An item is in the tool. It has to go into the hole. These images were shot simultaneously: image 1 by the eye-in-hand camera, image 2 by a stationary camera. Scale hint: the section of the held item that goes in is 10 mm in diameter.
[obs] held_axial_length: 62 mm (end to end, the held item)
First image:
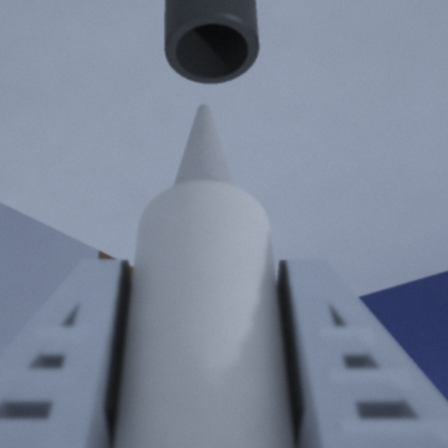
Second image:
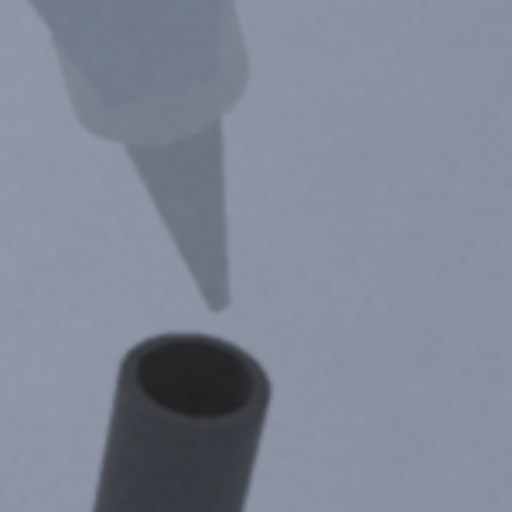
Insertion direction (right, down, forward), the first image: [-0.02, -0.91, 0.40]
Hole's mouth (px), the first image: (212, 52)
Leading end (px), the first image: (204, 110)
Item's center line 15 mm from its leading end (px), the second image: (187, 189)
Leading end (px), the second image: (218, 304)
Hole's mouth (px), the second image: (195, 378)
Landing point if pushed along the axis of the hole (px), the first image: (202, 53)
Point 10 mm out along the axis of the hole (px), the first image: (213, 104)
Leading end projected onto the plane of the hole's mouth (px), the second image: (200, 388)
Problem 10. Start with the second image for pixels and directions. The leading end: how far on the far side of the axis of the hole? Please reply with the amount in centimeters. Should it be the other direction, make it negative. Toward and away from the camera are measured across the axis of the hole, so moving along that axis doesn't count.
-0.13
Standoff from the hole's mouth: 1.08 cm
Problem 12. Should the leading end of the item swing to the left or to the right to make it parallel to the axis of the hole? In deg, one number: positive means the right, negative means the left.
-18.4
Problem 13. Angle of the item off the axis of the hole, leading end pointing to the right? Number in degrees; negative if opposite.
18.4
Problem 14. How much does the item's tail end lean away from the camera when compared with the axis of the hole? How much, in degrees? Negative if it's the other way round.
-7.6
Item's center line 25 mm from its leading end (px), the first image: (204, 220)
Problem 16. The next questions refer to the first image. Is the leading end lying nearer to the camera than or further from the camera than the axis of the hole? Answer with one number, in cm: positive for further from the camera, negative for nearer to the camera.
0.02
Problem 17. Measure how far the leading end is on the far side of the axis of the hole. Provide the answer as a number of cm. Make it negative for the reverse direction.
0.02
